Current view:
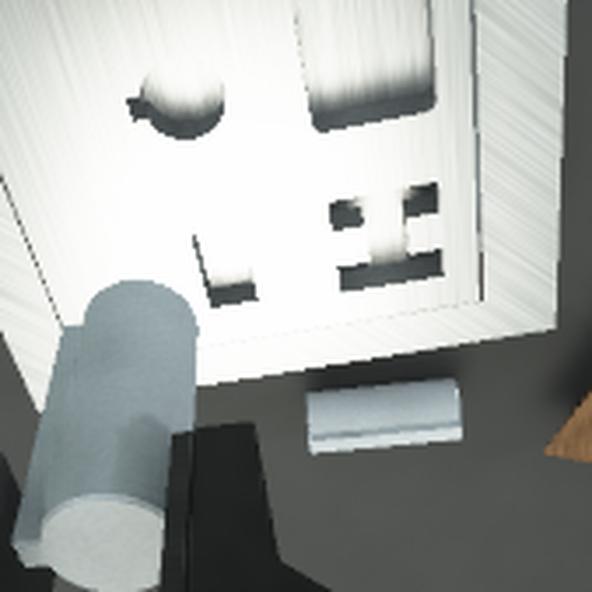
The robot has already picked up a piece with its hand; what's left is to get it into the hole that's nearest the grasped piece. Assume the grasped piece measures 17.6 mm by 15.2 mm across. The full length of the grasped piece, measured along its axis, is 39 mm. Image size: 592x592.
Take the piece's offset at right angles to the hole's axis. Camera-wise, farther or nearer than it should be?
Farther

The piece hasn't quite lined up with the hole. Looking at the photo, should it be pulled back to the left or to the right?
It should be pulled back to the right.

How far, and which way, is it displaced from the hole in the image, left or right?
2 mm left
